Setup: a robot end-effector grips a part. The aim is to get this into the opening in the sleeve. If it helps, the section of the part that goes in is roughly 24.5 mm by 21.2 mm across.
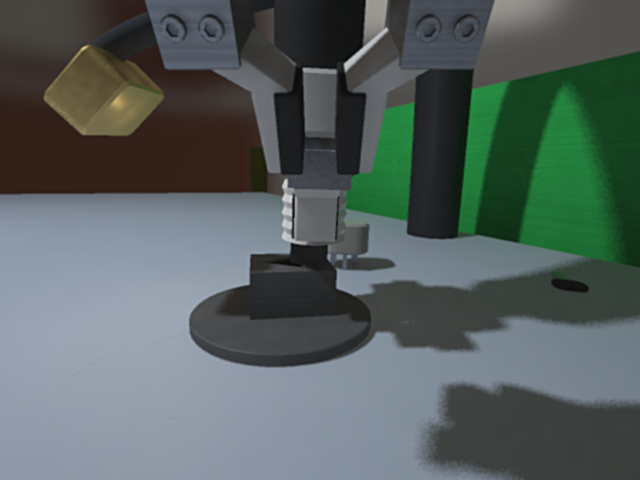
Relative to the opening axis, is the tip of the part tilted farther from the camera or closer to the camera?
Farther
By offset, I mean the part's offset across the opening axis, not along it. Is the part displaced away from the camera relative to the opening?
No
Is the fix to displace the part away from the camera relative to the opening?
Yes
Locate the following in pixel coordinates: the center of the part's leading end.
(312, 262)
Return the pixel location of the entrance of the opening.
(290, 261)
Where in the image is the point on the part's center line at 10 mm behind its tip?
(313, 247)
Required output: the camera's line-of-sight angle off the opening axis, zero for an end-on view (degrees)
75
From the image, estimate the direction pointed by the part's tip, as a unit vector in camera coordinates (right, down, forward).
[-0.04, 0.96, 0.28]
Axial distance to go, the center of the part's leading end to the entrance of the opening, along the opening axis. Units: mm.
1.7 mm
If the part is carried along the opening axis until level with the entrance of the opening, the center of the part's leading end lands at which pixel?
(312, 265)
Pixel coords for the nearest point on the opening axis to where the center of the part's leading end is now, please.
(290, 259)
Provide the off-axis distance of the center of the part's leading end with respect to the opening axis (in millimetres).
16.5
